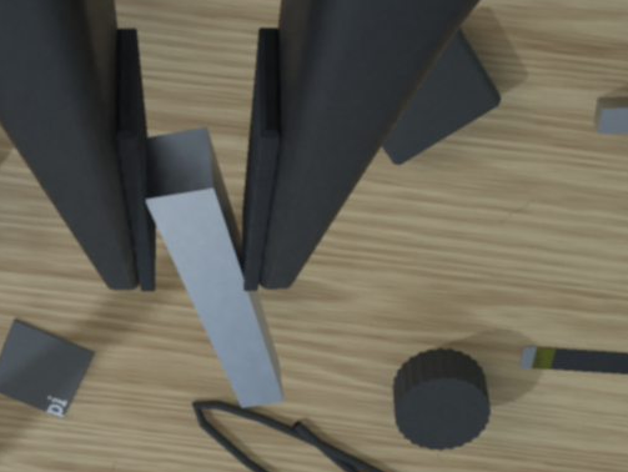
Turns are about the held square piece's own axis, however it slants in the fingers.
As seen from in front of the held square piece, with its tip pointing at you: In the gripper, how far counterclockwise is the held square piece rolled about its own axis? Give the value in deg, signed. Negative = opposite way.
-4.9
